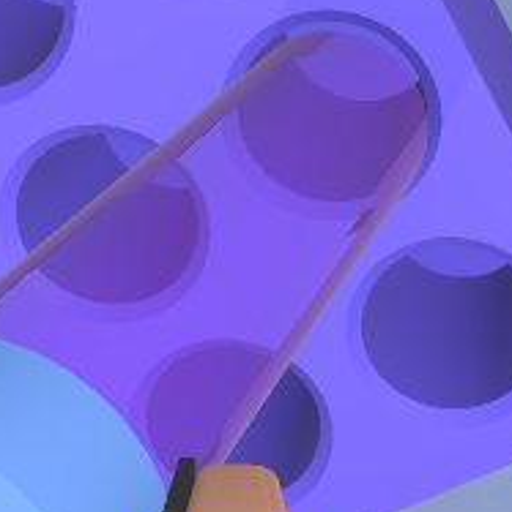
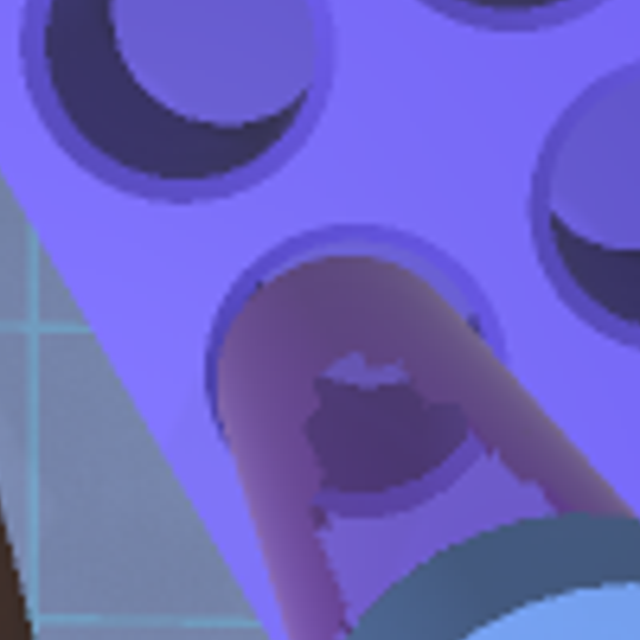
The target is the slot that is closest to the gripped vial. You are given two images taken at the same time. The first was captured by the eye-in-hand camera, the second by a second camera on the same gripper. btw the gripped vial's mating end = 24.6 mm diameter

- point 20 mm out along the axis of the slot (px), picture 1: (311, 169)
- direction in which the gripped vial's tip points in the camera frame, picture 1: [0.22, -0.32, 0.92]
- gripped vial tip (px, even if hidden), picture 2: (345, 379)
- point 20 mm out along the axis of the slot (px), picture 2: (350, 424)
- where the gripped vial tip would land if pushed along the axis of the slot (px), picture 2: (346, 375)
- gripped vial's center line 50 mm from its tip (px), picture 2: (430, 532)
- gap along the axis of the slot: 1.9 mm
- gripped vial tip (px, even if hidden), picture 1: (336, 121)
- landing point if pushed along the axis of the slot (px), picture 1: (338, 116)

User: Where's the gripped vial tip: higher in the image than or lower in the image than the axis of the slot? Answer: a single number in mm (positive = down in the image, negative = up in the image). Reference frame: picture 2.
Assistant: 0.2
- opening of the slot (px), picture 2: (357, 373)

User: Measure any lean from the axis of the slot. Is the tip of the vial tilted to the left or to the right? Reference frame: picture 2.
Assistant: The tip is tilted to the left.

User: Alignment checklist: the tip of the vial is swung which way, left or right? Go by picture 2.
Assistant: left

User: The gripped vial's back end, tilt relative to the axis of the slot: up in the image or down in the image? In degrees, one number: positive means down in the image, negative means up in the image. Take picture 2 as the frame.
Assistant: 0.3
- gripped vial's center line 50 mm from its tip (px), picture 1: (201, 271)
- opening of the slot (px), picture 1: (330, 117)
